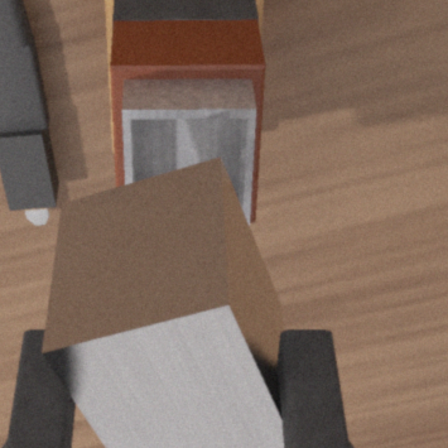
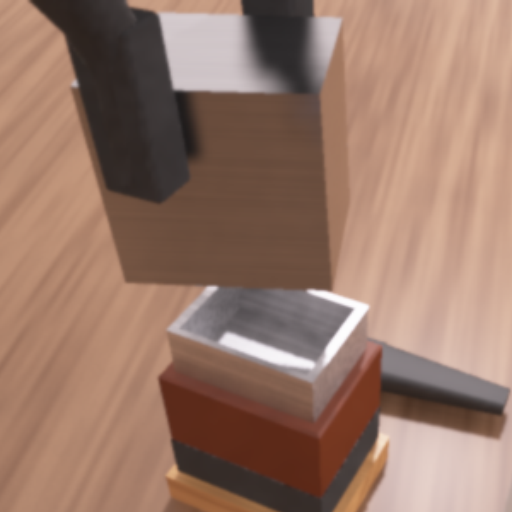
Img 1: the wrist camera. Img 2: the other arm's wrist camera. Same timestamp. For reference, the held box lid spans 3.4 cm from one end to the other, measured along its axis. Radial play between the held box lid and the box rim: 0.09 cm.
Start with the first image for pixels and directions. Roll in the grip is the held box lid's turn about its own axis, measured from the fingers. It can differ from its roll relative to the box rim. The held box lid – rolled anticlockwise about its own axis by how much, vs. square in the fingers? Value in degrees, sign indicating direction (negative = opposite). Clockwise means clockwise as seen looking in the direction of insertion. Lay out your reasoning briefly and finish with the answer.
Across its leading end, its midline runs from [103, 274] to [252, 234]
Square in the fingers, that would run from [96, 254] to [256, 254]
So it's rolled about 20° anticlockwise
Answer: 20
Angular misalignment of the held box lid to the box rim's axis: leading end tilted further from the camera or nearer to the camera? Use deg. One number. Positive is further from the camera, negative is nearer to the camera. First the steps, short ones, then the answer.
If it were straight, the held box lid would be seen about 38° from end-on
It's seen about 42° from end-on
Its back end leans 42 - 38 = 4° further from the camera, so its leading end points nearer to the camera
Answer: -4
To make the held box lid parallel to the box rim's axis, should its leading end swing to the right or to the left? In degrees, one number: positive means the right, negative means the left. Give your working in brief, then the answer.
Leading end at [176, 254]
30 mm back along its center line: [176, 385]
If it were straight, that would be at [179, 377]
The difference has a component of 3.4 px to the left
At about 6.56 px/mm, that's 3.4 / 6.56 = 0.5 mm
Its back end leans asin(0.5 / 30) = 1° that way, so its leading end points to the right
Answer: -1
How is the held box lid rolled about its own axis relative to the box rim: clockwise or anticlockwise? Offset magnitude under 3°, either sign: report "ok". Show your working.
Across its leading end, its midline runs from [103, 274] to [252, 234]
Matched to the box rim, that would run from [96, 254] to [256, 254]
So it's rolled about 20° anticlockwise
Answer: anticlockwise
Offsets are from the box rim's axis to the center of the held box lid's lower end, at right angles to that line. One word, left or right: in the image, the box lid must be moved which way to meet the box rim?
right
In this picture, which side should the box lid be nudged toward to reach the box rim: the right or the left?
It should be nudged toward the right.
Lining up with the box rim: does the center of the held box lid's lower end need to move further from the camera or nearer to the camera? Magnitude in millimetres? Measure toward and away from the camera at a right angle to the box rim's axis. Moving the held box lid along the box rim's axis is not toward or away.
nearer, 5.4 mm
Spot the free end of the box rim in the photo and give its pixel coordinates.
[188, 183]
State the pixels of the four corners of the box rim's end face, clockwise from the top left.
[122, 110], [256, 108], [248, 248], [127, 249]
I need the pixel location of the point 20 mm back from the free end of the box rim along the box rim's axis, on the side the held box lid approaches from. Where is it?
[191, 251]
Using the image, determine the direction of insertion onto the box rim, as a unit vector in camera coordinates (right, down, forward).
[-0.02, -0.66, 0.75]
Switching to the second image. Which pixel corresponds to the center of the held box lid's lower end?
[244, 241]
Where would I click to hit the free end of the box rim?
[269, 317]
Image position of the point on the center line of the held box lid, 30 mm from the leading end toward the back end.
[220, 76]
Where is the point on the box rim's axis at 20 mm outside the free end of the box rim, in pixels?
[262, 229]
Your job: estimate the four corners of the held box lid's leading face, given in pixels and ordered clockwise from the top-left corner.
[168, 196], [350, 203], [332, 293], [125, 284]
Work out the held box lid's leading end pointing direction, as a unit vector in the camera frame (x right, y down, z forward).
[0.00, 0.70, 0.71]
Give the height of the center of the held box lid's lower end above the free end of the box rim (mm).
14.0 mm
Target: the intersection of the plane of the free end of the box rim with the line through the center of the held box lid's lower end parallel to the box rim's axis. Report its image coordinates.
[250, 301]
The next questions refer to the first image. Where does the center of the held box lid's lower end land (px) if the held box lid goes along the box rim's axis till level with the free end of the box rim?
[175, 207]
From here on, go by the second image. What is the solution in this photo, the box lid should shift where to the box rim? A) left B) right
B
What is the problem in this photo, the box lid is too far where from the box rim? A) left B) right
A
